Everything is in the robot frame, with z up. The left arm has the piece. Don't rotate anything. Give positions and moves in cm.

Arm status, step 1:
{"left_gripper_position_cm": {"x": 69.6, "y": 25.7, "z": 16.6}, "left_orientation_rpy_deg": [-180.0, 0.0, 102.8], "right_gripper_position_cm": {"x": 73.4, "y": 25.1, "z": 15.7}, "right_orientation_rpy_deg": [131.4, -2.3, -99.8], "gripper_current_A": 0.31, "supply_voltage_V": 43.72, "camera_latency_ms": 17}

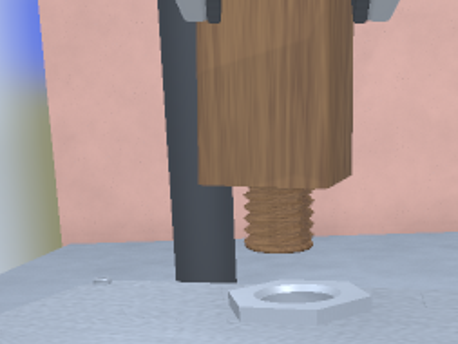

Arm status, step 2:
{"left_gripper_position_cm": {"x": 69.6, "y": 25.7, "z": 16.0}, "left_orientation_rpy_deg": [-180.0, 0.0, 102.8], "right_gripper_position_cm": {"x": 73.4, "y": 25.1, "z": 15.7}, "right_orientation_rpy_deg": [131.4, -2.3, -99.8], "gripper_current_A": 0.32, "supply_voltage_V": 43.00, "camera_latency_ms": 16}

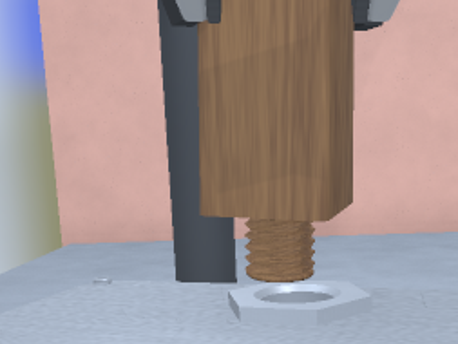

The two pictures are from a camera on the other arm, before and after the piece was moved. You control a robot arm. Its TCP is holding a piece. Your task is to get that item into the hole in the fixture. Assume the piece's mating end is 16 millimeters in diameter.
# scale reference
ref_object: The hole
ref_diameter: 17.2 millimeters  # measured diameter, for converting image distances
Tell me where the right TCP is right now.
{"x": 73.4, "y": 25.1, "z": 15.7}

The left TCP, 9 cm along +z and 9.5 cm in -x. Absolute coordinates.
{"x": 60.1, "y": 25.7, "z": 25.0}

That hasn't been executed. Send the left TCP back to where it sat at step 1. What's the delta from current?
{"x": 0.0, "y": 0.0, "z": 0.6}

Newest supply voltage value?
43.00 V
